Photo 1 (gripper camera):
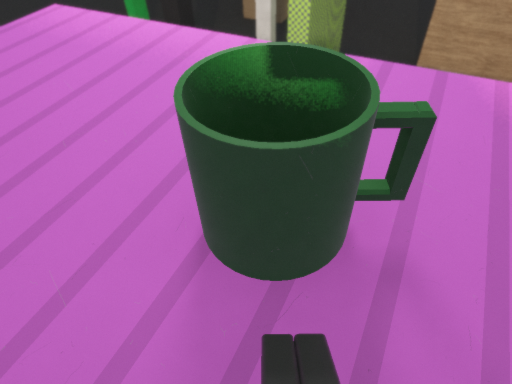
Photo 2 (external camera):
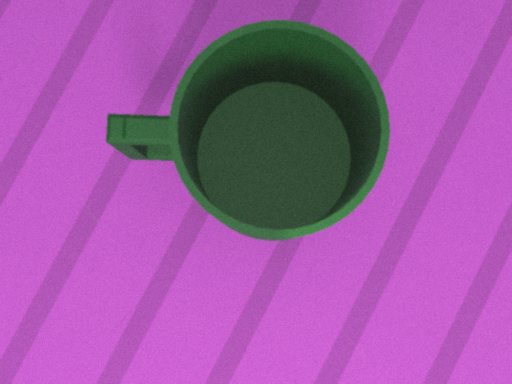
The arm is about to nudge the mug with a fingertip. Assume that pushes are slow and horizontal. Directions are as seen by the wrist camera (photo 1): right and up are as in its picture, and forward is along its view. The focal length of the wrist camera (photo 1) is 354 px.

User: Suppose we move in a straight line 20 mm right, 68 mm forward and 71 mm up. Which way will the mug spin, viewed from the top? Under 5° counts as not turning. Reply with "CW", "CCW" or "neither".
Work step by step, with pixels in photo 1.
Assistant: The push goes from (293, 355) to (317, 171).
In photo 1, it goes mostly up.
The center of mass is at (285, 172). Projected to the push's height, it's at (285, 179).
The push's line passes right of the center of mass.
Pushing up, right of the center of mass, turns it counterclockwise.
Answer: CCW

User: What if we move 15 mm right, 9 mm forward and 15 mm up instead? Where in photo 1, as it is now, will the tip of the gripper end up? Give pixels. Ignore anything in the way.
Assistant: (329, 305)
